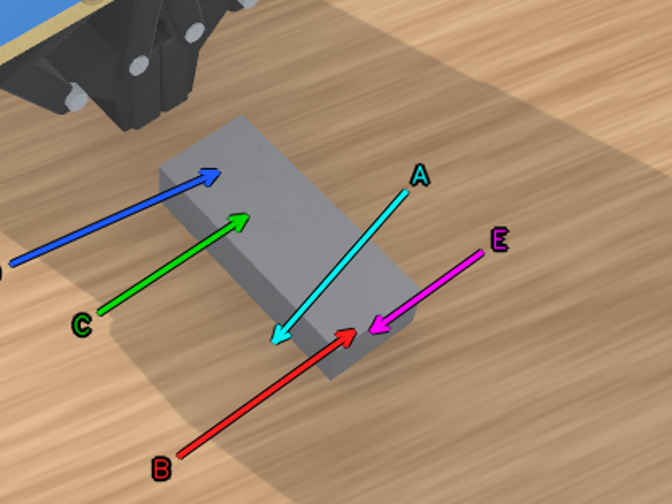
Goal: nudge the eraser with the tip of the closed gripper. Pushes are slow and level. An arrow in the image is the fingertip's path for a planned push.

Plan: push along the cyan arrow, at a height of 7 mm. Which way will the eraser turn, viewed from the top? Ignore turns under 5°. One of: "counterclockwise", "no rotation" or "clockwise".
clockwise
